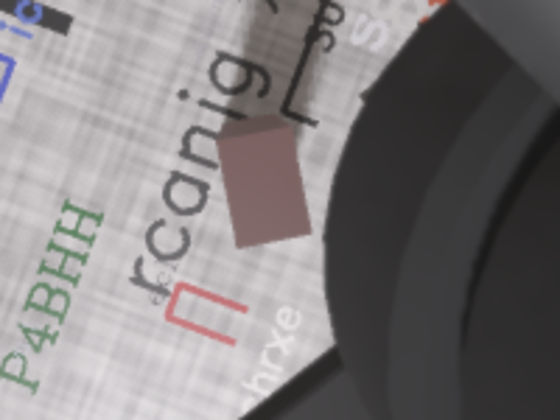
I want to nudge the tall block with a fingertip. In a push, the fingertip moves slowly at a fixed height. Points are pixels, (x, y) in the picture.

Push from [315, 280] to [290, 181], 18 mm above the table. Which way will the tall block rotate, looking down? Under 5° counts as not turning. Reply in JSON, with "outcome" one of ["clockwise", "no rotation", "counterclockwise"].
{"outcome": "counterclockwise"}
